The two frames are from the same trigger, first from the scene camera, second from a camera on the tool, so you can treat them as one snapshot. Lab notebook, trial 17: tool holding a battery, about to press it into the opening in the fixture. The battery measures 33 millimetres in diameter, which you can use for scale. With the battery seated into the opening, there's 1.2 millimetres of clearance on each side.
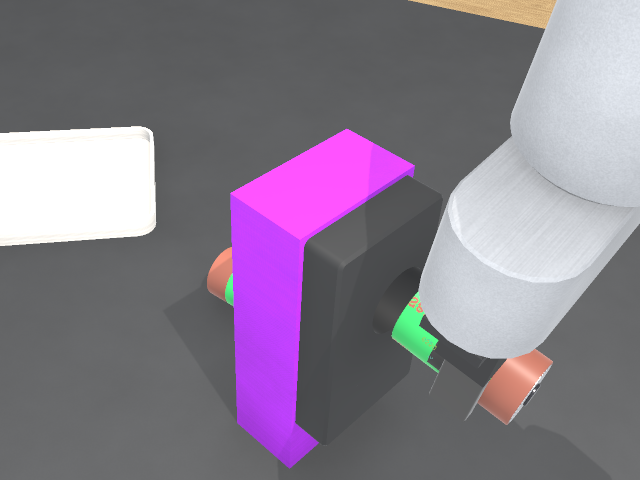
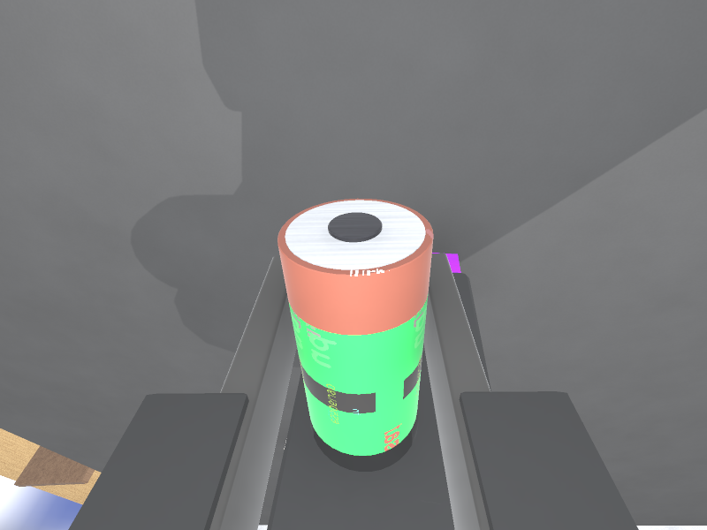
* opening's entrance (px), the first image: (398, 300)
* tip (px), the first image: (414, 308)
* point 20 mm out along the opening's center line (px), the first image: (433, 324)
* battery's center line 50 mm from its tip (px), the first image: (508, 377)
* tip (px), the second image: (363, 403)
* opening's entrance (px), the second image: (364, 413)
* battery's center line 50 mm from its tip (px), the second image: (357, 271)
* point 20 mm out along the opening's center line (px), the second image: (366, 381)
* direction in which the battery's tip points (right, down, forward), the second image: [0.03, 0.82, 0.57]
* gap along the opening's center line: 8.6 mm
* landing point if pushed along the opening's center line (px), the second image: (362, 416)
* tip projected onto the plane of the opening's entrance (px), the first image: (399, 298)
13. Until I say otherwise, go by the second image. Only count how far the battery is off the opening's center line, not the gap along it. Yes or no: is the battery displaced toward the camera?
Yes
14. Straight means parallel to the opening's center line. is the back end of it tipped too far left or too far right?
left
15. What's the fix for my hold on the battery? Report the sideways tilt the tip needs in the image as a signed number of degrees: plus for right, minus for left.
-4°
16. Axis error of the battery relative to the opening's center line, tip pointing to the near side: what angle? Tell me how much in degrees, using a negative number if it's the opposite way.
+9
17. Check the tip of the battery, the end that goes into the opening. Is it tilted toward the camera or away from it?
Toward the camera
